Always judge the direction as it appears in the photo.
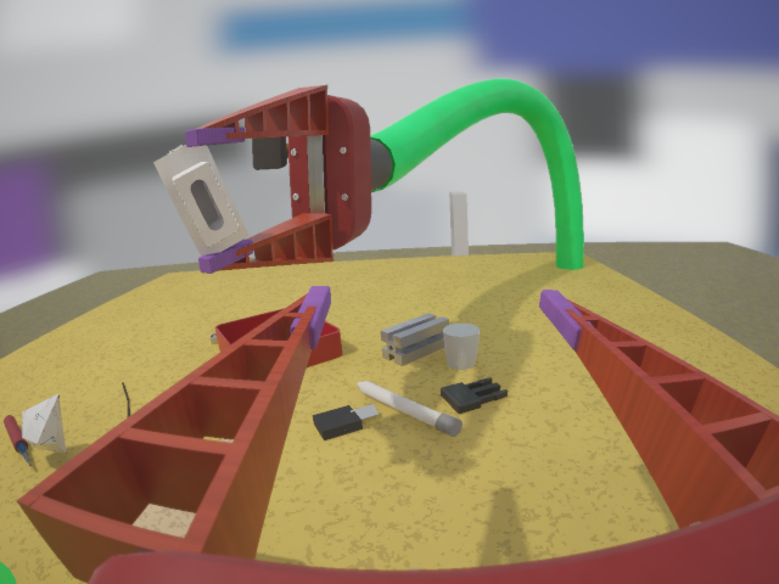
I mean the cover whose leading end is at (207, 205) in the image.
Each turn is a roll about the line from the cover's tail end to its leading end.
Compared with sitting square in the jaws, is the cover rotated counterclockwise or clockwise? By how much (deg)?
20 degrees counterclockwise
